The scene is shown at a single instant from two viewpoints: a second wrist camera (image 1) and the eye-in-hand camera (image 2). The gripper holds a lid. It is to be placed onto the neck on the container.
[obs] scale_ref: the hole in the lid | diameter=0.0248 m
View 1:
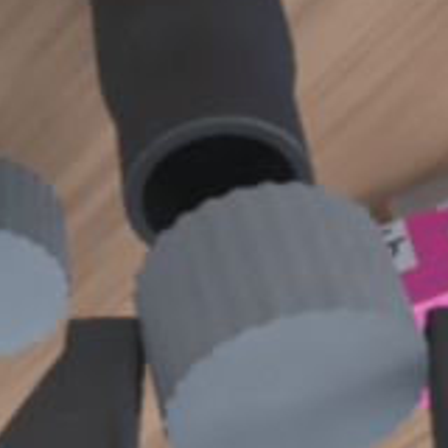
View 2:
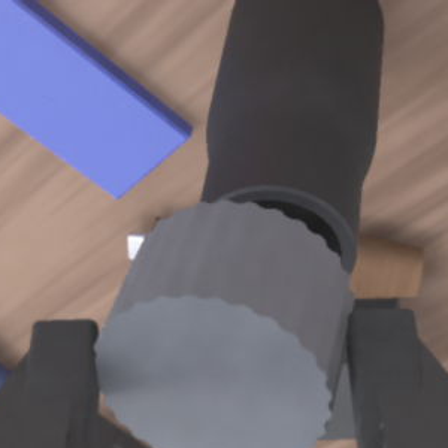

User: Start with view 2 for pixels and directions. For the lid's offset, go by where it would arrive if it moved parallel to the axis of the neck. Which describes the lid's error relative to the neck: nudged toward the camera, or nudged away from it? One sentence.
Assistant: It's nudged toward the camera.
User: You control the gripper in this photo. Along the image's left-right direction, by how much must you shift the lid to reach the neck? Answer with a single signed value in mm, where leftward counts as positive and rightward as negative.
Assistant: -3 mm
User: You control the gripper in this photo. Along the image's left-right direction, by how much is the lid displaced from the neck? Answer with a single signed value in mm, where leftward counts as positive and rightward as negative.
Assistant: +3 mm
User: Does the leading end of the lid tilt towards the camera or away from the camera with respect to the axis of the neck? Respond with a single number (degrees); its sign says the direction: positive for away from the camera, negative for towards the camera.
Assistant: 4
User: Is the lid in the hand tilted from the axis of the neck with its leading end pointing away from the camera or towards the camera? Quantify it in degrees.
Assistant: 4° away
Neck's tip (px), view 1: (220, 198)
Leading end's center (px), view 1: (259, 277)
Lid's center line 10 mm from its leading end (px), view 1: (280, 341)
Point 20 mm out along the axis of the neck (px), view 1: (242, 313)
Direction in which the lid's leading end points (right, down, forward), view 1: [-0.24, -0.77, 0.59]
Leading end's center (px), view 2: (242, 293)
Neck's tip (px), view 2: (273, 252)
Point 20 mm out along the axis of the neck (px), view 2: (258, 355)
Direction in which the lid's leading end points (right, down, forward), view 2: [0.23, -0.69, 0.69]
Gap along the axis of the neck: 12 mm
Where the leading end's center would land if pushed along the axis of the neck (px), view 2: (252, 235)
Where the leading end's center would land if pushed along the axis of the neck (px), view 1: (246, 213)
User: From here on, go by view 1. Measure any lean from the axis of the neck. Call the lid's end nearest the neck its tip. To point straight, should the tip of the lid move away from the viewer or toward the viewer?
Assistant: away
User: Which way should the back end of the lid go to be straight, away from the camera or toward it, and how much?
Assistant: Toward the camera, 5 degrees.
